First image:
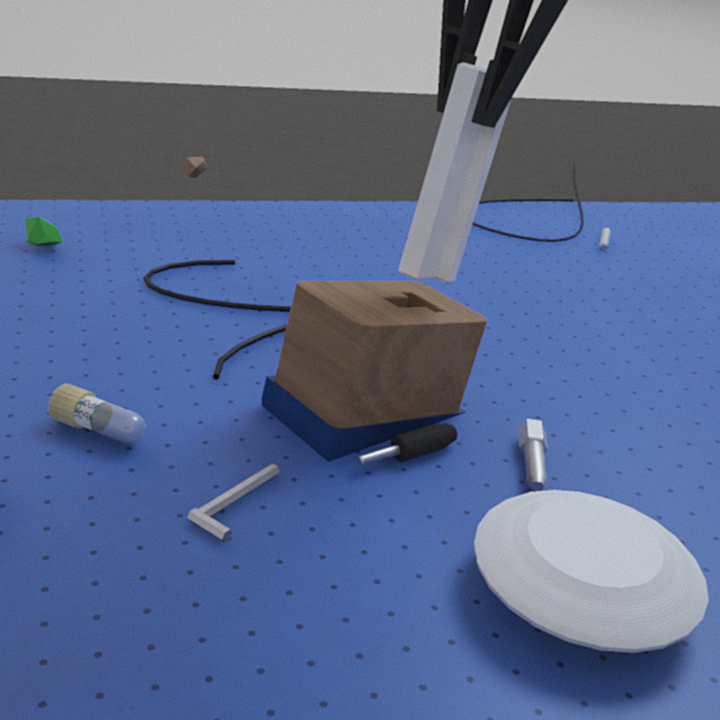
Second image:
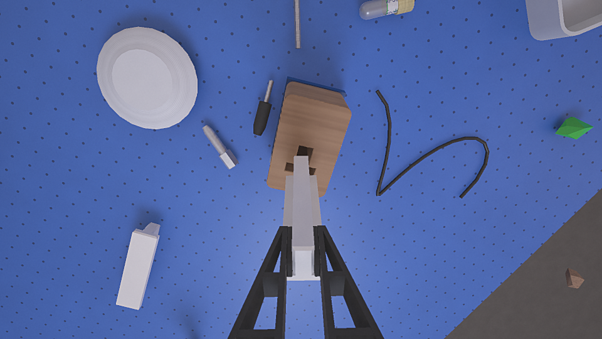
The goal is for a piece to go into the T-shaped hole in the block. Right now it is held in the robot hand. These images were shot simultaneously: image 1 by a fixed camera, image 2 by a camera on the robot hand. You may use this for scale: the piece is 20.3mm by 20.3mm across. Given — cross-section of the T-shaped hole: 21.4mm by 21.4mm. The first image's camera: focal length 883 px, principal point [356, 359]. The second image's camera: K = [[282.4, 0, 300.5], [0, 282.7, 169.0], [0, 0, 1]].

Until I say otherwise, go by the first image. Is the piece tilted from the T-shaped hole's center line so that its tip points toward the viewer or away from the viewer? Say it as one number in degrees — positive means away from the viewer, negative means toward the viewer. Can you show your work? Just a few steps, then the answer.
If it were straight, the piece would be seen about 76° from end-on
It's seen about 78° from end-on
Its back end leans 78 - 76 = 2° away from the viewer, so its tip points toward the viewer
Final answer: -2
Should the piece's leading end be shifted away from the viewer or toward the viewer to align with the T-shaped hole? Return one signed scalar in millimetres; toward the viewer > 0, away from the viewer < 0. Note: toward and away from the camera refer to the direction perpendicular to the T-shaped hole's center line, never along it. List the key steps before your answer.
The first image: tip at [420, 275], T-shaped hole at [410, 301]
The second image: tip at [301, 168], T-shaped hole at [302, 160]
Let g be the gap along the axis, d the offset away from the first image's camera, and s the offset to the right in the first image
s ≈ 1.0 mm
In the first image it looks 11.1 mm out along the axis: 0.96 g + 0.28 d = 11.1
In the second image it looks 5.3 mm out along the axis: 0.44 g + 0.79 d + 0.42 s = 5.3
Solving: g = 11.7 mm, d = -0.3 mm
Final answer: -0.3
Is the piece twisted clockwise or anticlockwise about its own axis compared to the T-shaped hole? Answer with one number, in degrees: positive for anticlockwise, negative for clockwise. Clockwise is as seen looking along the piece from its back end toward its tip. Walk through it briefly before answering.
Across its tip, its midline runs from [402, 268] to [438, 283]
Matched to the T-shaped hole, that would run from [405, 268] to [435, 283]
So it's rolled about 14° anticlockwise
Final answer: +14
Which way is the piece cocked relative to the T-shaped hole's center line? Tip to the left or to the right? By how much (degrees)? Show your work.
Tip at [420, 275]
50 mm back along its center line: [457, 152]
If it were straight, that would be at [455, 152]
The difference has a component of 1.9 px to the right
At about 2.63 px/mm, that's 1.9 / 2.63 = 0.7 mm
Its back end leans asin(0.7 / 50) = 1° that way, so its tip points to the left
Final answer: left, 1°
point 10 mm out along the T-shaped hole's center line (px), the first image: [416, 278]
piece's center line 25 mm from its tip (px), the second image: [301, 189]
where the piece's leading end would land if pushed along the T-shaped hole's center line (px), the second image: [300, 160]
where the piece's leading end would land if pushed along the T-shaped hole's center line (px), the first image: [412, 302]
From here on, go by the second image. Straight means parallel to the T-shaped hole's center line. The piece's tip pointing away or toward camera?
toward
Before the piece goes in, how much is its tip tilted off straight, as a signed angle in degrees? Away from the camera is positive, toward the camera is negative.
-2°
